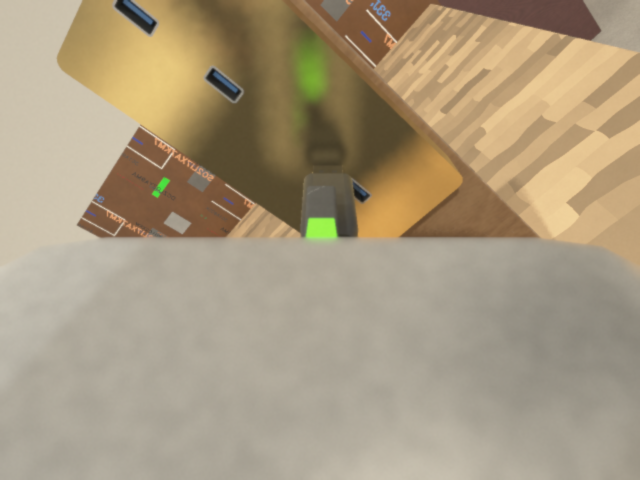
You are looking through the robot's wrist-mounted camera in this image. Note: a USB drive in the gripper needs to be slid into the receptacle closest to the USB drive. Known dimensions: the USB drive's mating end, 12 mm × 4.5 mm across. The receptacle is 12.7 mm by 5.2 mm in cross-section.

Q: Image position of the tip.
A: (327, 170)
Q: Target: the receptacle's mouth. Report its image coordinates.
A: (356, 191)
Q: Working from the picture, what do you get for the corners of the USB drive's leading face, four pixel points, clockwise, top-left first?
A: (312, 165), (342, 165), (342, 174), (313, 174)
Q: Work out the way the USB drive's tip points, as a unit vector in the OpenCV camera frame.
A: [0.00, -0.61, 0.80]
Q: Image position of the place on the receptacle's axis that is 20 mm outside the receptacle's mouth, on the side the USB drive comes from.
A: (361, 216)
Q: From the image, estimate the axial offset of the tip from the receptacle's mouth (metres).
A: 0.0020
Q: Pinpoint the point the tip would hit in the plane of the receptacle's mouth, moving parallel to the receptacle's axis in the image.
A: (327, 167)
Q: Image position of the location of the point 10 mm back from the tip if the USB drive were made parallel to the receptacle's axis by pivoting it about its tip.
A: (328, 181)
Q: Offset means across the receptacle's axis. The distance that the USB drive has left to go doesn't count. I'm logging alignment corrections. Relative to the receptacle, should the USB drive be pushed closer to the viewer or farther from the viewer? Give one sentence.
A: It should be pushed farther from the viewer.
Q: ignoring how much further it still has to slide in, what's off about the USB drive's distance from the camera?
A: it's too close
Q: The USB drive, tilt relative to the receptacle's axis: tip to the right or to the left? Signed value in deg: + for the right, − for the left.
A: +2
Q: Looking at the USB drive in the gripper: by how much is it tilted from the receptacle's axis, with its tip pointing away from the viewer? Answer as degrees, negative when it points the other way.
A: -1
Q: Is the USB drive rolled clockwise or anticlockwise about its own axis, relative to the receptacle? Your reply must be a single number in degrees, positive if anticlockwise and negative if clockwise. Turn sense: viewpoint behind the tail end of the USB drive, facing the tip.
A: +42
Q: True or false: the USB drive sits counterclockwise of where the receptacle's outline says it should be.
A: True.
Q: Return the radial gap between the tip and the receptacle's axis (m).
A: 0.0169
